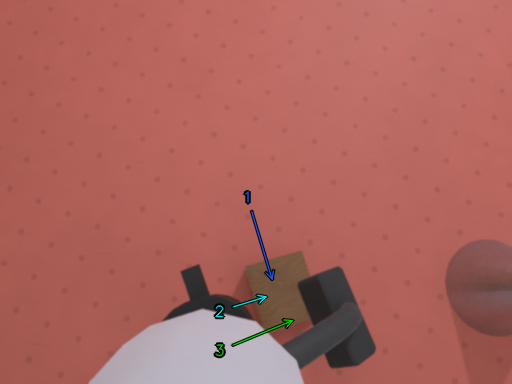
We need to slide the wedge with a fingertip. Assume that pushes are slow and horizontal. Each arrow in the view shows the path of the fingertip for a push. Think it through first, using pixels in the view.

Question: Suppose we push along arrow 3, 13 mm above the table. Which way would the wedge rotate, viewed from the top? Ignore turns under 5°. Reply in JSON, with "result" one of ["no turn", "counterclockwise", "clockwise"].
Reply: Center of mass: [276, 292]
Path: [232, 345] to [292, 320]
Looking along the push, its line passes 25 mm right of the center of mass.
Pushing on the right turns it counterclockwise.
Answer: {"result": "counterclockwise"}
